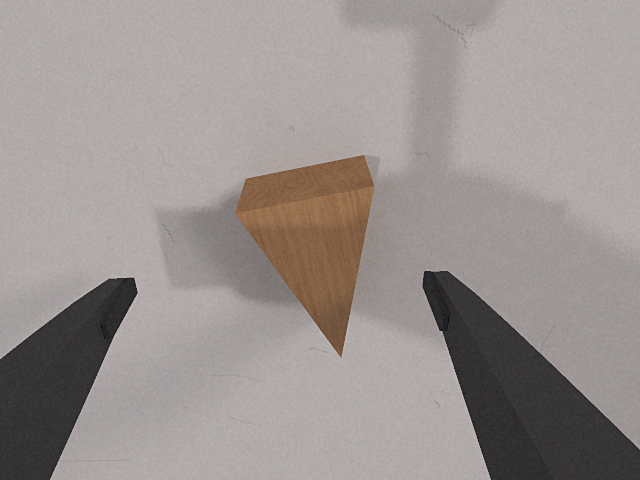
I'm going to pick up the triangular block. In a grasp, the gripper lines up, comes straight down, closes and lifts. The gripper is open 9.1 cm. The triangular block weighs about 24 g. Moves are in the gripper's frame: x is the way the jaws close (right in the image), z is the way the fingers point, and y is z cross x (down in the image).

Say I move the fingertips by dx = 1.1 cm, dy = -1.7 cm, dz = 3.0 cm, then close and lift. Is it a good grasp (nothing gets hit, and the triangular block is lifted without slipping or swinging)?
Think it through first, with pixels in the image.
Open fingertips: (185, 196) and (439, 191)
Their height above the table: 0.2 cm
Way in: clear.
The fingers overlap it by 2.7 cm from their tips.
Width at the pads: 3.7 cm
Once gripped, the pads press on it about 5° from head-on.
Weight: about 24 g
Center of mass: (317, 238), 1.2 cm horizontally from the middle of where it's gripped
The pads can hold that.
Answer: Yes.

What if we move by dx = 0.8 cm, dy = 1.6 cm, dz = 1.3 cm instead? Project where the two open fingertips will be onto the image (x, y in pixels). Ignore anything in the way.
(179, 301) and (432, 295)

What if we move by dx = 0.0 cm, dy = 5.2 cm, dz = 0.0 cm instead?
(164, 401) and (409, 394)
